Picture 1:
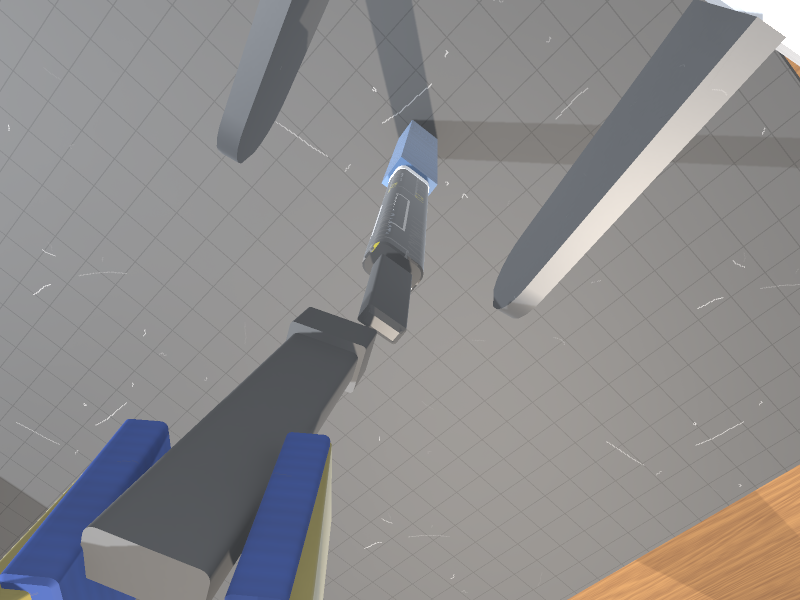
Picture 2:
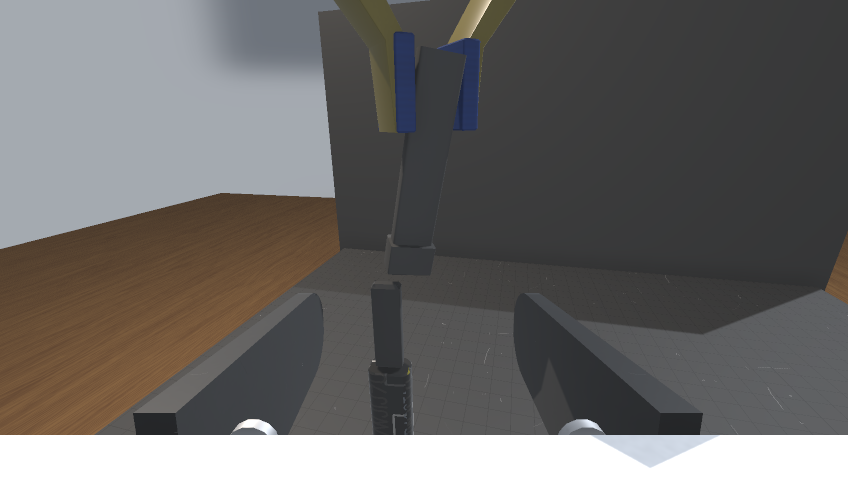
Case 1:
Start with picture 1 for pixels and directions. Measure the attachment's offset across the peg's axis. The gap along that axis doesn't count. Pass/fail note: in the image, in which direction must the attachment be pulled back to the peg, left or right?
Right
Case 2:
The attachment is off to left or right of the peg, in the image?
Left
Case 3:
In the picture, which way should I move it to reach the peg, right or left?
right
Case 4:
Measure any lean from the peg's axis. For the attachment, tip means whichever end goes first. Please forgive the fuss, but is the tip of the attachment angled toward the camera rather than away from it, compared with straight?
No
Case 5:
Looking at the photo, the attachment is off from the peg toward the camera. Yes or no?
No
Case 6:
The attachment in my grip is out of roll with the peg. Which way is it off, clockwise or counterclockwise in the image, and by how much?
Counterclockwise, by 21°.
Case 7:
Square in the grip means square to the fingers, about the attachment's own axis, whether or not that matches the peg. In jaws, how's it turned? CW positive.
+13°
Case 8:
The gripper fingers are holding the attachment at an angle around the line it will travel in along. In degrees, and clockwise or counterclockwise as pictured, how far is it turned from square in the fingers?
13 degrees, clockwise
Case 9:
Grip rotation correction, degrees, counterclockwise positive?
+13°
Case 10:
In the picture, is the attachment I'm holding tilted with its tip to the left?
No
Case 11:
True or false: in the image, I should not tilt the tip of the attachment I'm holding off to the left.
False
